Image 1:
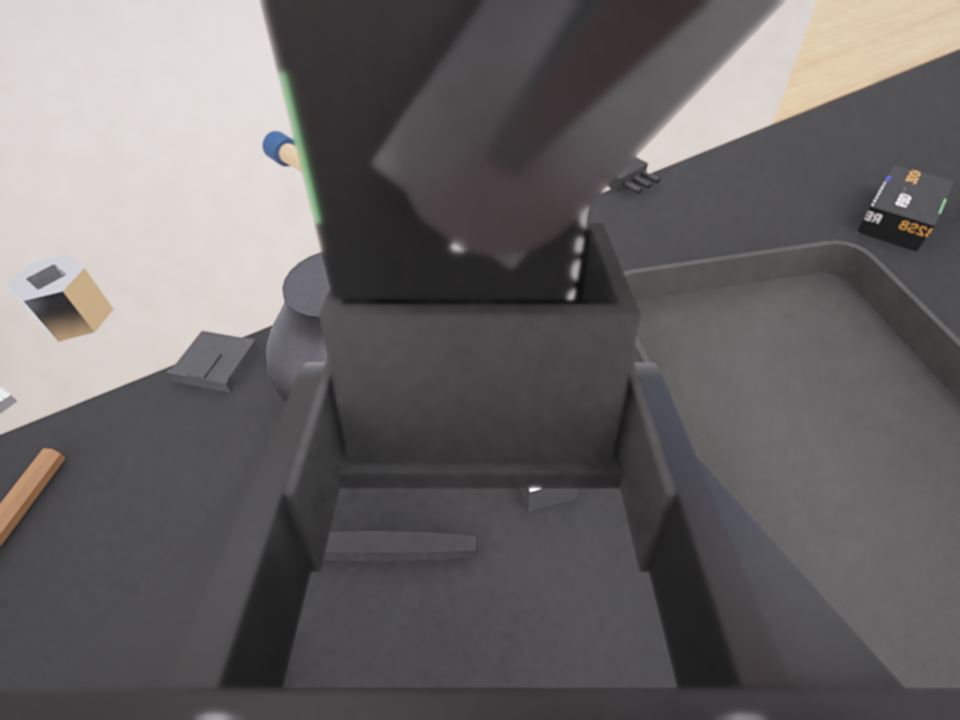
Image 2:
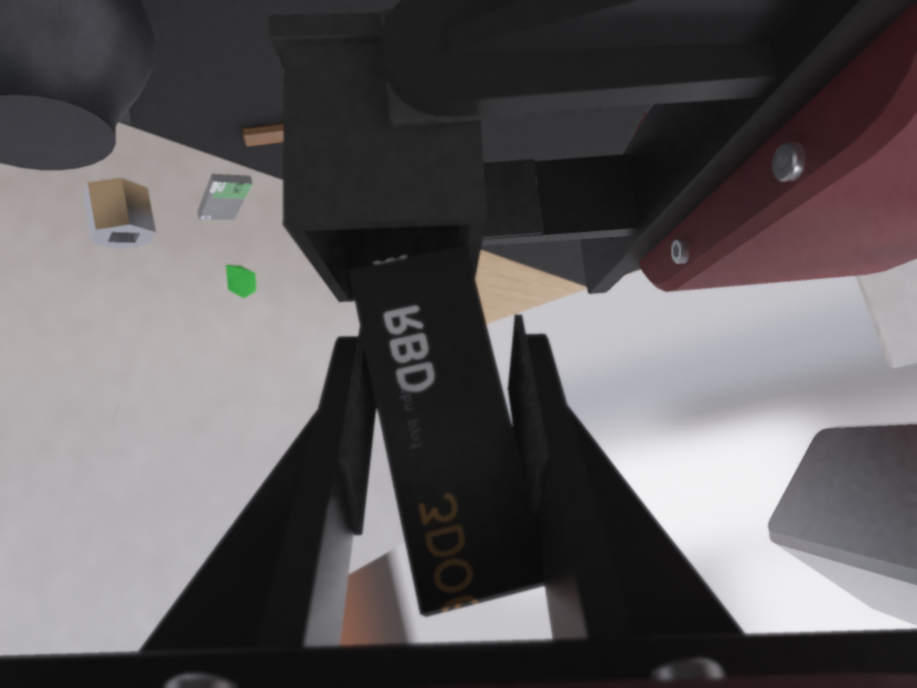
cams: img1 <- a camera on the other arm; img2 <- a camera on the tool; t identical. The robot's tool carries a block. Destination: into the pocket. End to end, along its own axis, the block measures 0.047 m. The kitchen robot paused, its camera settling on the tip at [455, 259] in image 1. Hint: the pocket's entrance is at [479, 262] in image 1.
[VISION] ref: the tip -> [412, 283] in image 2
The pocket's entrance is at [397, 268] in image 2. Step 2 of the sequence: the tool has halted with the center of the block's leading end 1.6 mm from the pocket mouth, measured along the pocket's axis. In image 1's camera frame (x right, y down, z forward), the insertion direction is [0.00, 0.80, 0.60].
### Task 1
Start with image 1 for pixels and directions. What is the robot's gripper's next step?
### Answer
Tilt the block's tail end 10.3 degrees away from the camera, pivoting on its tip. Shift the block 3.2 mm right and 2.1 mm away from the camera. Then slide it straight in.
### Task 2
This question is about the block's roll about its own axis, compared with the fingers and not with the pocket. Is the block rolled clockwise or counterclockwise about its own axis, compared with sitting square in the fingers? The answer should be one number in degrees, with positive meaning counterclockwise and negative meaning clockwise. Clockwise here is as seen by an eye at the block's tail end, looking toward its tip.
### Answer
0.0
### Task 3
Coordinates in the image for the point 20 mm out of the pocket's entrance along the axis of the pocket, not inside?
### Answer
[479, 102]
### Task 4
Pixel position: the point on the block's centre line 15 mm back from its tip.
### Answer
[451, 148]
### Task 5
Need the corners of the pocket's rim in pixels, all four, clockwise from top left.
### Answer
[368, 228], [591, 228], [619, 304], [340, 304]
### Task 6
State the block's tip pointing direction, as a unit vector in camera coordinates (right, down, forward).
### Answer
[0.00, 0.68, 0.74]
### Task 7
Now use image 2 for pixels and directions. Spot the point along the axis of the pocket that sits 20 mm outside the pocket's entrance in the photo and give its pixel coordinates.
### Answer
[402, 394]
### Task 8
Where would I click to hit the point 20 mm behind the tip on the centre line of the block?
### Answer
[439, 402]
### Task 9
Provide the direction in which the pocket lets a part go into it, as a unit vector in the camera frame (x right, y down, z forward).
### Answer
[-0.05, -0.98, 0.18]
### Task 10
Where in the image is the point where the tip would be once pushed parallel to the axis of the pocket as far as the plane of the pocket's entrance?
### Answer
[412, 274]
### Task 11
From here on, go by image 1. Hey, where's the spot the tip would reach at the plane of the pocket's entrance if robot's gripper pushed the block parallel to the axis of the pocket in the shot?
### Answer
[455, 270]
